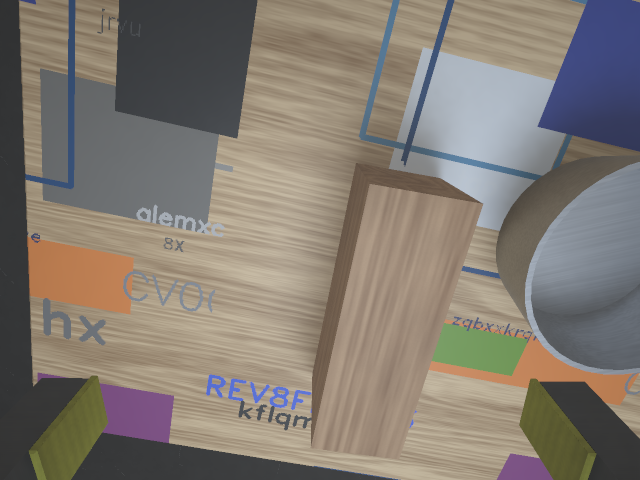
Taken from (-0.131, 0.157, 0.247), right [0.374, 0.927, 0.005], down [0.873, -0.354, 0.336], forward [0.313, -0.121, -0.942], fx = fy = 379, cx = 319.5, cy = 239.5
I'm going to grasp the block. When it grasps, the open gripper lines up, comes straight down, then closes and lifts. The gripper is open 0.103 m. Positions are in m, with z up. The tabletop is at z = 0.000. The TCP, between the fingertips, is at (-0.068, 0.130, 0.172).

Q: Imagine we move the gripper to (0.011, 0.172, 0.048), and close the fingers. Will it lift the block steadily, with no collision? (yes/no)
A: no
